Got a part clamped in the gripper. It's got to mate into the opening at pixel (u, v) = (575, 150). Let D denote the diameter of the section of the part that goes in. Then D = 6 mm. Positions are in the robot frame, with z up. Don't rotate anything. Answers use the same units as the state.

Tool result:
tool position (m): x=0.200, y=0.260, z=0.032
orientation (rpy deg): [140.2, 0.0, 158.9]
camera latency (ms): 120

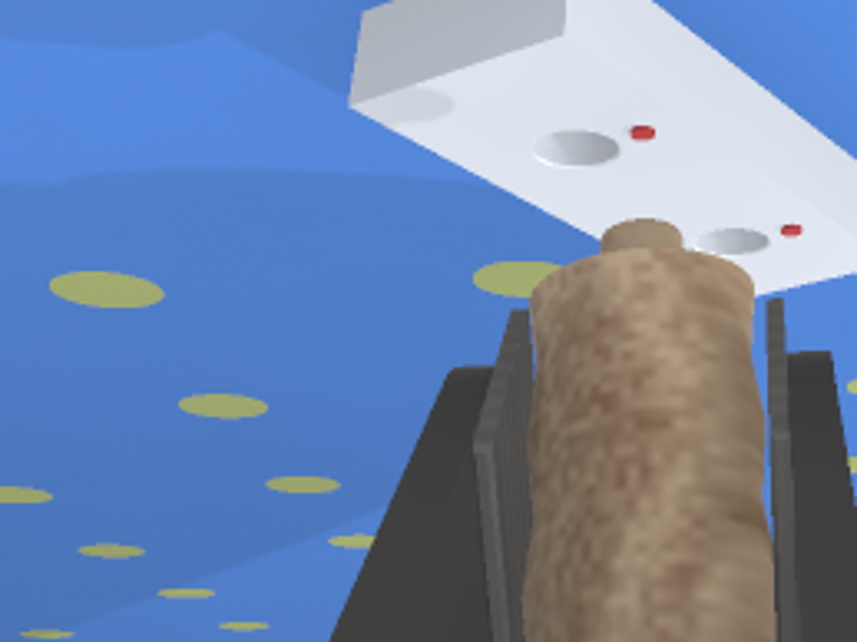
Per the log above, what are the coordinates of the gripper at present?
x=0.200, y=0.260, z=0.032
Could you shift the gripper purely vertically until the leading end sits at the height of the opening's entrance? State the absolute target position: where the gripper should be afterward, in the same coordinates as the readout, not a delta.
x=0.200, y=0.260, z=0.022
